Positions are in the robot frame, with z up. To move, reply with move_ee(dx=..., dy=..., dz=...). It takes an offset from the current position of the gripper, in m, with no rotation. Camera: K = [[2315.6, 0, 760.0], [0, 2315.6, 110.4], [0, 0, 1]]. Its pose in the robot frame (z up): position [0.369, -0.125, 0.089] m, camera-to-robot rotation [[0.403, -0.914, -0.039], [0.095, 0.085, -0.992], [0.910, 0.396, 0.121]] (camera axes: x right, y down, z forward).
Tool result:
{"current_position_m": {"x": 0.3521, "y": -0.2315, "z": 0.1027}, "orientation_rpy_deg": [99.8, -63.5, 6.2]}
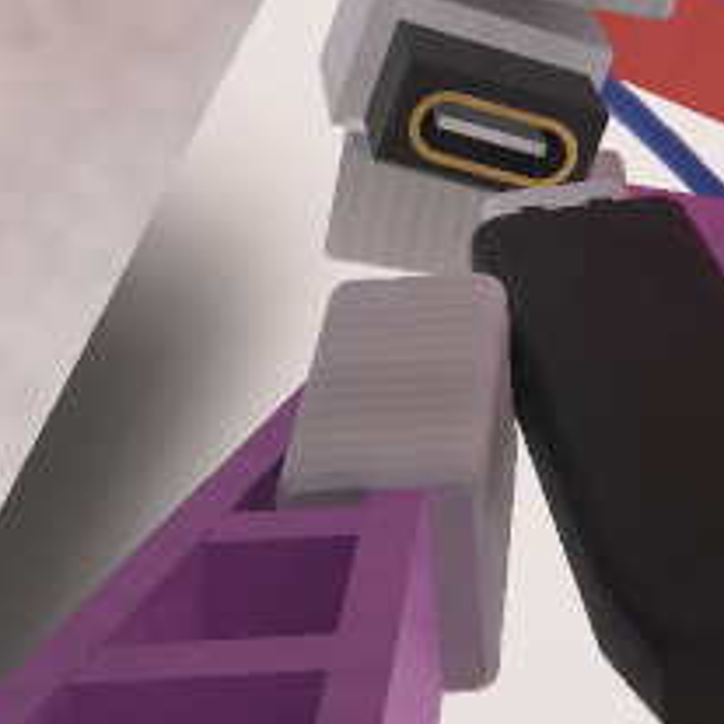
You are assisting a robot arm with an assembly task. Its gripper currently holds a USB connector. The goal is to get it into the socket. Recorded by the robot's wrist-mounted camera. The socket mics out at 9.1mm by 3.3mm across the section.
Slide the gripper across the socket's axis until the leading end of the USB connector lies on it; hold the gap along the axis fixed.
move_ee(dx=-0.0012, dy=0.0001, dz=-0.0015)
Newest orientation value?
[99.8, -63.5, 6.2]
